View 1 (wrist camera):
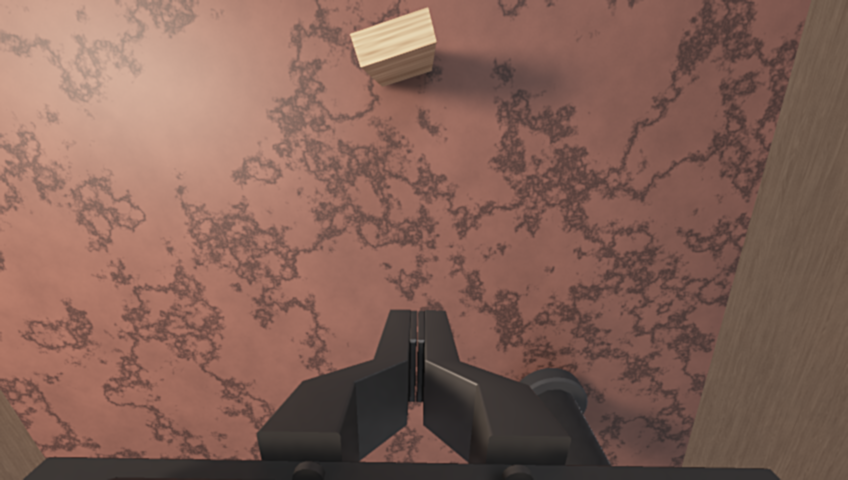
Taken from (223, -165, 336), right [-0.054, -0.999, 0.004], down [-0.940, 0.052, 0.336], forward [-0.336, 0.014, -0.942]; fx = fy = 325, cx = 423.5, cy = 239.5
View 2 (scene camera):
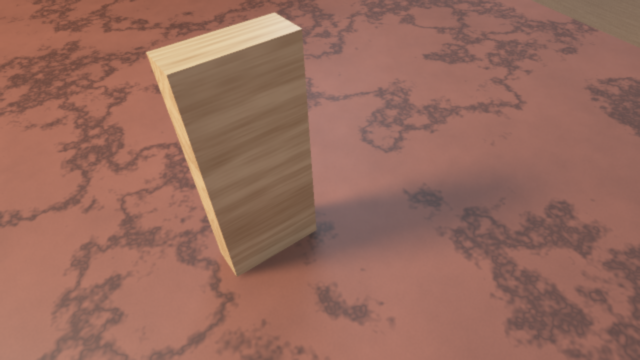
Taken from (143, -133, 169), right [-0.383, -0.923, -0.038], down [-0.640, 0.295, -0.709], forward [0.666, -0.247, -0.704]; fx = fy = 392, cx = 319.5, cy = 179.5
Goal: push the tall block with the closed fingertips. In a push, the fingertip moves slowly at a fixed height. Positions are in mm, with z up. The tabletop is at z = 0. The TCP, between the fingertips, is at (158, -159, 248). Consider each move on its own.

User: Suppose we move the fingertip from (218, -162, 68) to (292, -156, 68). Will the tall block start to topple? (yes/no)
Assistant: yes

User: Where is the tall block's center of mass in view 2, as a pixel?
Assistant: (253, 163)

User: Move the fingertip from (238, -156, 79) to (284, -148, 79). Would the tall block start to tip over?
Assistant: Yes.
